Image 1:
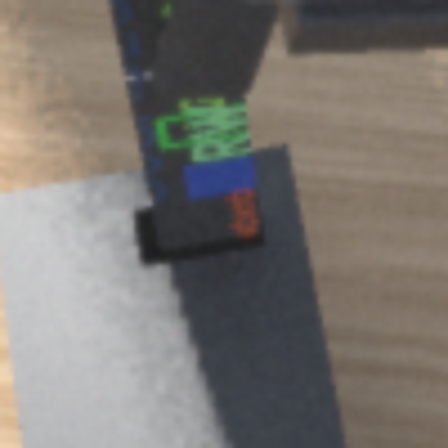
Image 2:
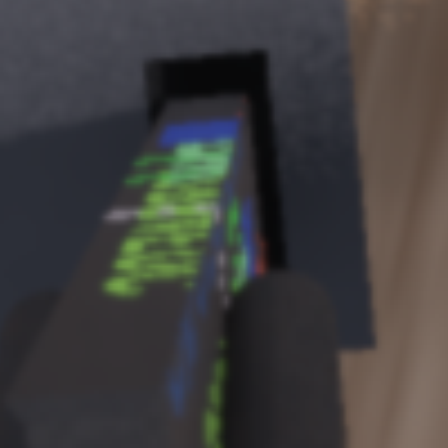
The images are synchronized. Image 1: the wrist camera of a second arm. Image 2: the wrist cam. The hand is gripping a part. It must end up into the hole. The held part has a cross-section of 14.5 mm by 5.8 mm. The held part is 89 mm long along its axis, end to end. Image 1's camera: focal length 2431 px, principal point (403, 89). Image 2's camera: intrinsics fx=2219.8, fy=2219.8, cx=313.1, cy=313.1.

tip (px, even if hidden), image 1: (208, 225)
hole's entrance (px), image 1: (199, 227)
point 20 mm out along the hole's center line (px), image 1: (187, 162)
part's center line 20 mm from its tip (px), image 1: (197, 160)
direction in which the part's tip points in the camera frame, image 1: [0.00, 0.49, 0.87]
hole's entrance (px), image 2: (216, 173)
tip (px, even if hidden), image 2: (217, 192)
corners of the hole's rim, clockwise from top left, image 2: (142, 60), (267, 48), (289, 284), (167, 295)
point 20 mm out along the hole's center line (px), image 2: (202, 219)
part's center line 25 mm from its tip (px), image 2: (199, 255)
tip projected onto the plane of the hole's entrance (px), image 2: (218, 191)
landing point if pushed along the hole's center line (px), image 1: (208, 226)
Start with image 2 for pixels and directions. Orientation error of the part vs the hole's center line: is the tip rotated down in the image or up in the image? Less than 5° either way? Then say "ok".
ok
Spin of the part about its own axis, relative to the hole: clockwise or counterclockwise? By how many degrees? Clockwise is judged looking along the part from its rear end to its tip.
0°
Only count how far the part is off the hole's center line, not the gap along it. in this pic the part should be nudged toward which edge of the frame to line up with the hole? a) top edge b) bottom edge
a
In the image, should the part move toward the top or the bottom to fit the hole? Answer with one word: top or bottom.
top
